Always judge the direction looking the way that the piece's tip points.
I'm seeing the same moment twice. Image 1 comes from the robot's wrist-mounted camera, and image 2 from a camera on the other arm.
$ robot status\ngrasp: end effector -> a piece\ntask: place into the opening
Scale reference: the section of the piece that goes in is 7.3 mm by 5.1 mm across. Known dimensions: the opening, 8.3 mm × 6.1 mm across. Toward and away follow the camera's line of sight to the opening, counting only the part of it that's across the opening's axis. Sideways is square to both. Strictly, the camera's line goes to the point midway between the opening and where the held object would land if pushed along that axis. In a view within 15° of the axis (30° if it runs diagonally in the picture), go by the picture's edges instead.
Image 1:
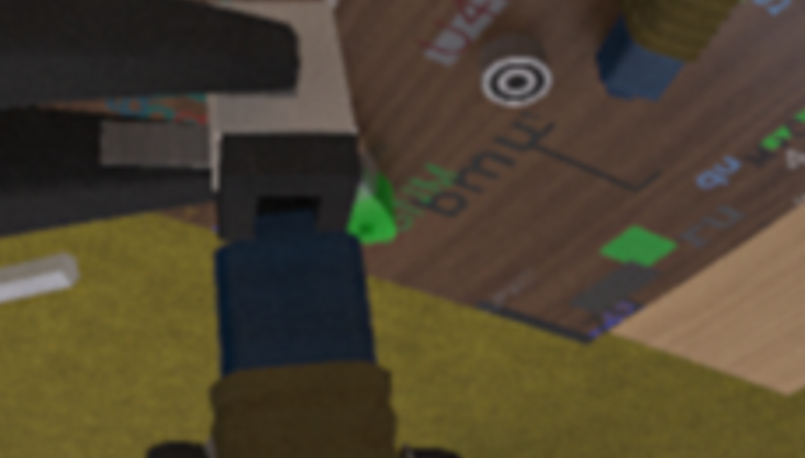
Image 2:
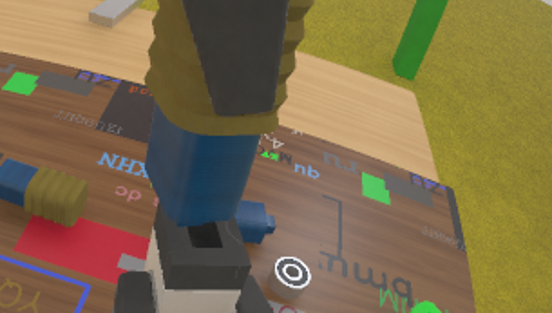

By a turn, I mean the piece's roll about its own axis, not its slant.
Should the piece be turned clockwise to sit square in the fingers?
yes

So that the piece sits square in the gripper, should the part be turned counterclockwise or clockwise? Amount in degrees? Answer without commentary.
clockwise, 16°
